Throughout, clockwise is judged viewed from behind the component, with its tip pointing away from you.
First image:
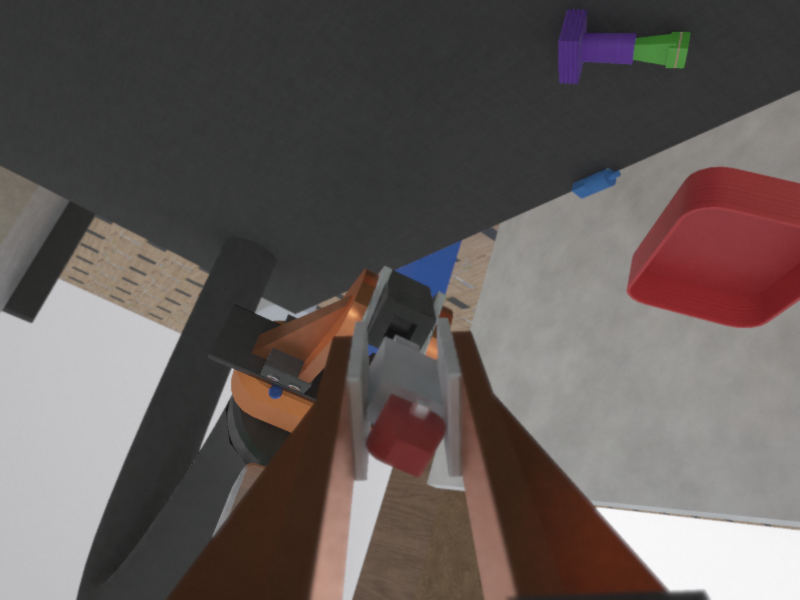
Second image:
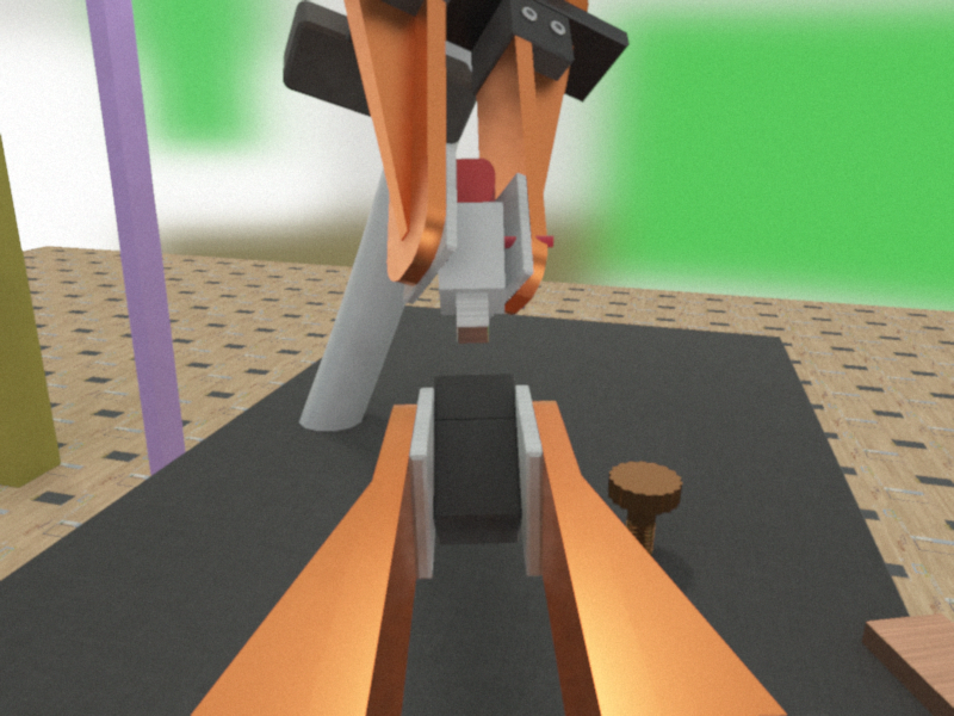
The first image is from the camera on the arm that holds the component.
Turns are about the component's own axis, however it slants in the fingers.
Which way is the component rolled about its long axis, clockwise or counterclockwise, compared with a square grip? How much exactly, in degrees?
clockwise, 29 deg
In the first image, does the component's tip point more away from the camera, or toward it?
away
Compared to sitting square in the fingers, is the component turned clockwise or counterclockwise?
clockwise
